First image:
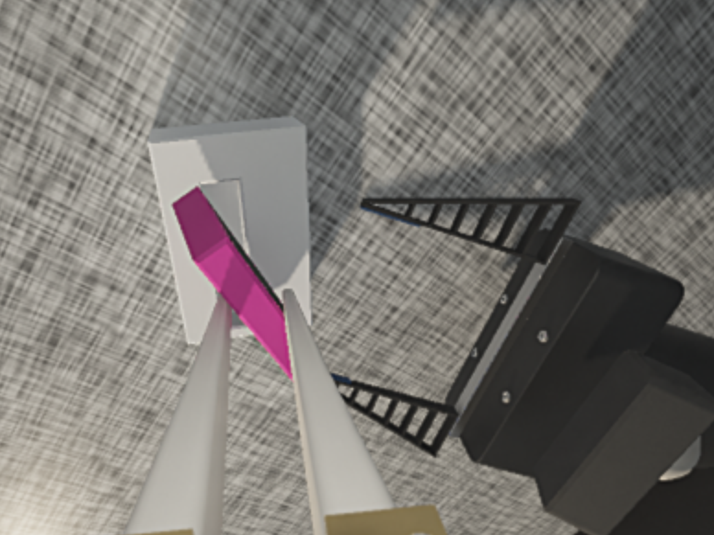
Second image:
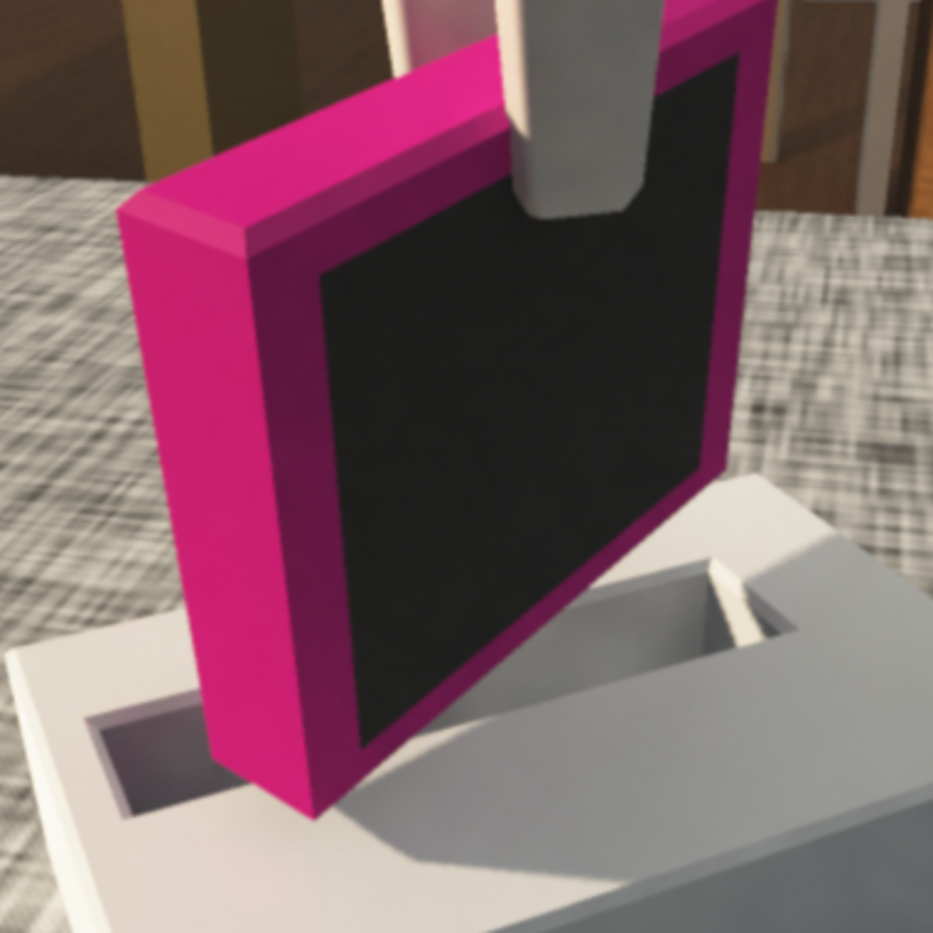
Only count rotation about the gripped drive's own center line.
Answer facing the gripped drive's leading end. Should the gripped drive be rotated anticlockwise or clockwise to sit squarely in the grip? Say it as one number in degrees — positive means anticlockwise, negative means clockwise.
+27
